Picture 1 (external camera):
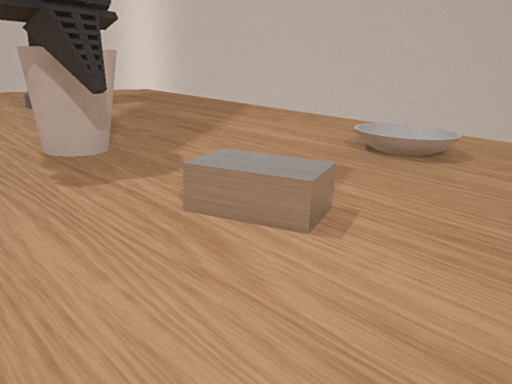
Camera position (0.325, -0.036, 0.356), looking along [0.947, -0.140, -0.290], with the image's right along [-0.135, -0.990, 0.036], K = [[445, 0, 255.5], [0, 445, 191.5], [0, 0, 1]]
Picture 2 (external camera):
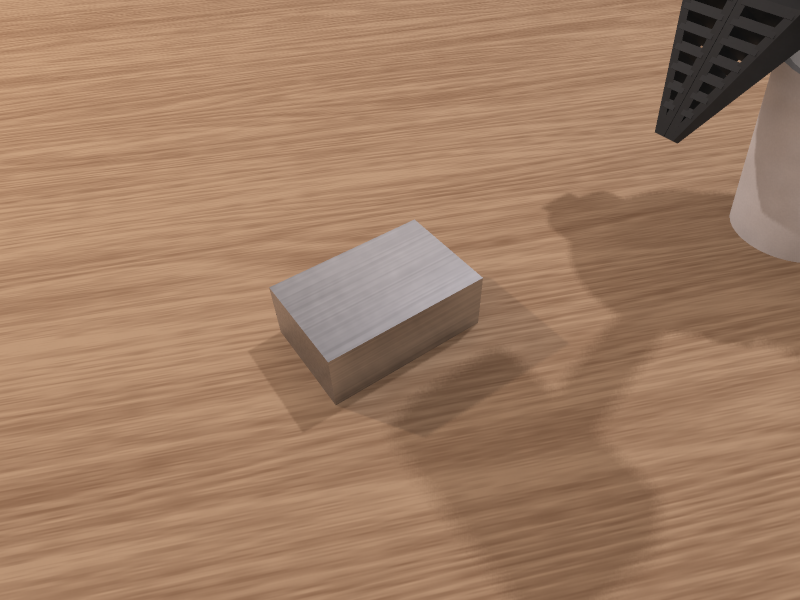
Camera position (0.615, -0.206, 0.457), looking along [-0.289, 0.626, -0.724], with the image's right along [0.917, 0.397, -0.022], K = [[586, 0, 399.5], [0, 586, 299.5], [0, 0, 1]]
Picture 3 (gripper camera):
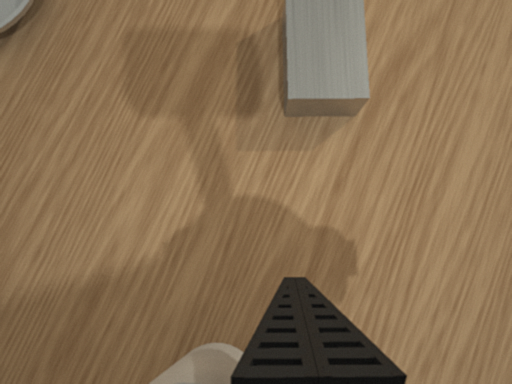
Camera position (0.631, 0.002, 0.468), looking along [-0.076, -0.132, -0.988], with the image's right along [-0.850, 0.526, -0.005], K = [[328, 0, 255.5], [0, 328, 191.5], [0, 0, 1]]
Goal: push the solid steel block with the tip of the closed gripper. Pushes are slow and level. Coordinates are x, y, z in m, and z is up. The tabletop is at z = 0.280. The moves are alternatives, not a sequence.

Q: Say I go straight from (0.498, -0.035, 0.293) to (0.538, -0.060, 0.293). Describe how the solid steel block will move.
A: It slides, and turns clockwise by about 25° (seen from above).

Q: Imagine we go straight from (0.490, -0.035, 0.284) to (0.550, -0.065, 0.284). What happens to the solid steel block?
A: It slides, and turns clockwise by about 45° (seen from above).

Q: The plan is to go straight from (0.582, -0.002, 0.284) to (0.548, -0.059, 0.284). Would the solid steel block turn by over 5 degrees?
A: No.
